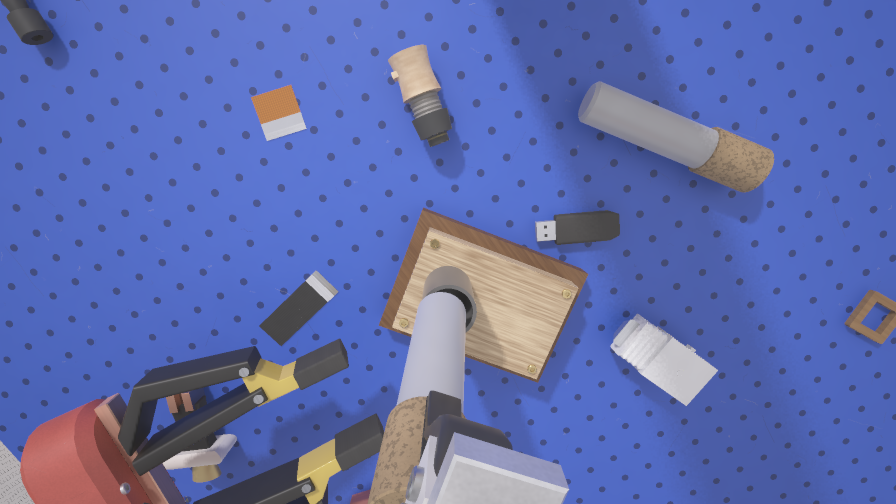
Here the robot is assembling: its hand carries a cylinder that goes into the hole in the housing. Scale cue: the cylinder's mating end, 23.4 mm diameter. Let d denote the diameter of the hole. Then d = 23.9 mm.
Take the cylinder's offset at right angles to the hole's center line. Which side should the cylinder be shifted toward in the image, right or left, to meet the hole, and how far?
Right, 3 mm
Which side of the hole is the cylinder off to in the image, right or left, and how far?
Left, 3 mm
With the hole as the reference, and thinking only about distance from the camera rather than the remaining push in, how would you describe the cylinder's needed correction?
Further from the camera
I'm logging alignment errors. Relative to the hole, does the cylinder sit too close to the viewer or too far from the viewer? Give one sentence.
It sits too close to the viewer.
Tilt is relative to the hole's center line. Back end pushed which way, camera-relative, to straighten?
Toward the camera.
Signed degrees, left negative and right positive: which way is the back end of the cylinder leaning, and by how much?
-4°
